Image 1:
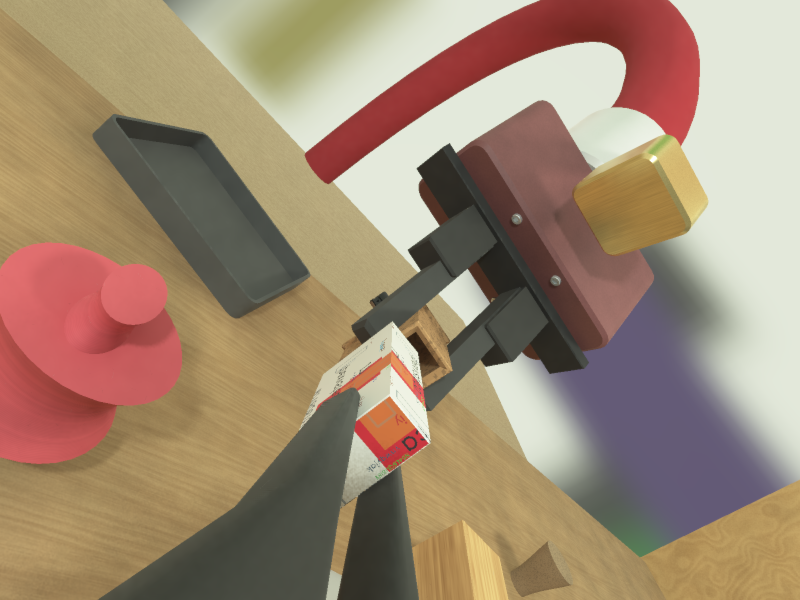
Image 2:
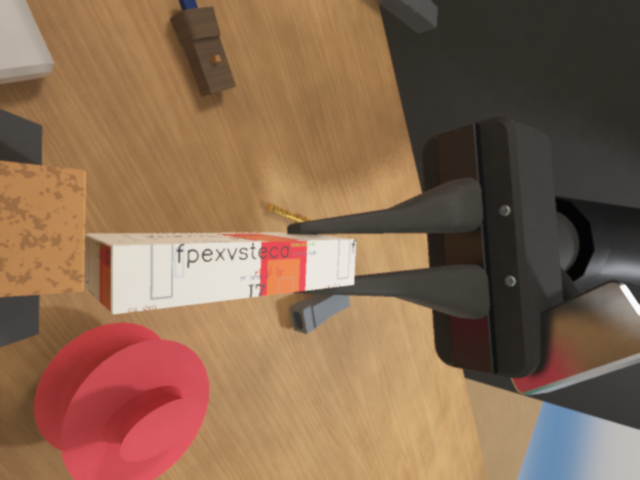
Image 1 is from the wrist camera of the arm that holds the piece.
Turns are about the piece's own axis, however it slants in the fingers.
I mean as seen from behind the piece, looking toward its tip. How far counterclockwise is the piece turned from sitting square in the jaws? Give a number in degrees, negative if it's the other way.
+9
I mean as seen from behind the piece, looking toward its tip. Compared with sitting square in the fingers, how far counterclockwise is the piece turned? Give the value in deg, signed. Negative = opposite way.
+9
